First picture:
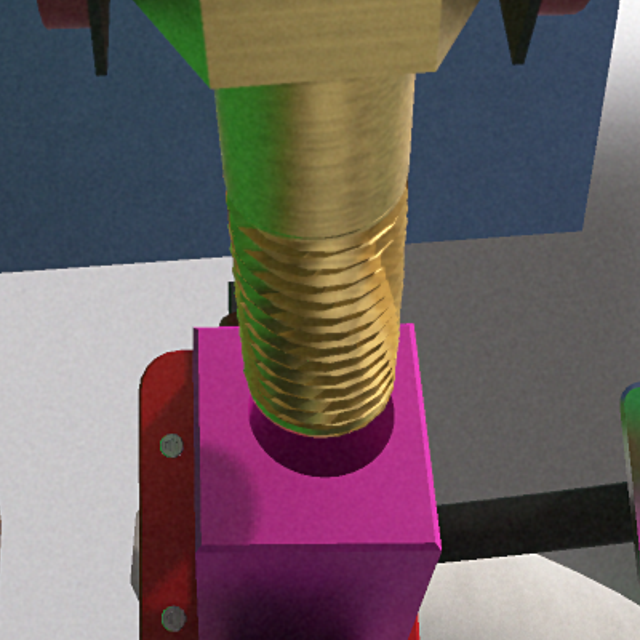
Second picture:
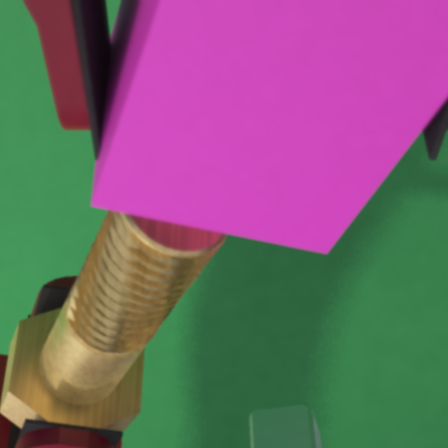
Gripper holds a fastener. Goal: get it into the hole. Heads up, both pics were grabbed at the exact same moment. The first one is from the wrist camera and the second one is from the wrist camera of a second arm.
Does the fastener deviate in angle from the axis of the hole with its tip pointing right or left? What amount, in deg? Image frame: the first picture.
5 deg right

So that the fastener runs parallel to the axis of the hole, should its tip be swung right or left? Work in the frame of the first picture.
Left

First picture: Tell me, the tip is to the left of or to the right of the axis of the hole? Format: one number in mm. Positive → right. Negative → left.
-0.8

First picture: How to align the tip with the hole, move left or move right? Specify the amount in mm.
0.8 mm right

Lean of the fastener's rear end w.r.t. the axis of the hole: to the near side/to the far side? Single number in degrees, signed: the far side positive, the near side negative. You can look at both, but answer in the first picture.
2

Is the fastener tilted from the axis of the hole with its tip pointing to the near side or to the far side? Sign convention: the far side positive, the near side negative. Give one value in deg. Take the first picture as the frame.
-2

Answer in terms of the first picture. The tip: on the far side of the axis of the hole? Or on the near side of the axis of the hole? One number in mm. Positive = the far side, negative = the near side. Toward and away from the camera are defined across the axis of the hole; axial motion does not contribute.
-1.8

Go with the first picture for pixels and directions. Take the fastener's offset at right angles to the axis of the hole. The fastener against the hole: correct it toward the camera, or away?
away
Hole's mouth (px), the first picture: (321, 410)
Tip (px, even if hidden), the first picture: (319, 375)
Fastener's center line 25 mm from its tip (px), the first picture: (317, 262)
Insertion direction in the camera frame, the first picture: [0.05, 0.55, 0.84]
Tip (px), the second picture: (177, 204)
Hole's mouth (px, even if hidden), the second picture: (192, 155)
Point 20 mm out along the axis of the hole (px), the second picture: (156, 232)
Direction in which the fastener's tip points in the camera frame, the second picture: [0.35, -0.48, -0.80]
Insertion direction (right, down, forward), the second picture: [0.31, -0.55, -0.78]
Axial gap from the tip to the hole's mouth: 13.1 mm
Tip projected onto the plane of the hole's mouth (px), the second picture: (202, 152)
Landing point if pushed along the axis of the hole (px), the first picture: (313, 421)

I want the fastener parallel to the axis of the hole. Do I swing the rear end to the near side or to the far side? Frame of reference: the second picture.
Near side

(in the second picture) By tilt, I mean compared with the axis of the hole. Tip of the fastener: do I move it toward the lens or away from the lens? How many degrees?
Away from the lens, 3°
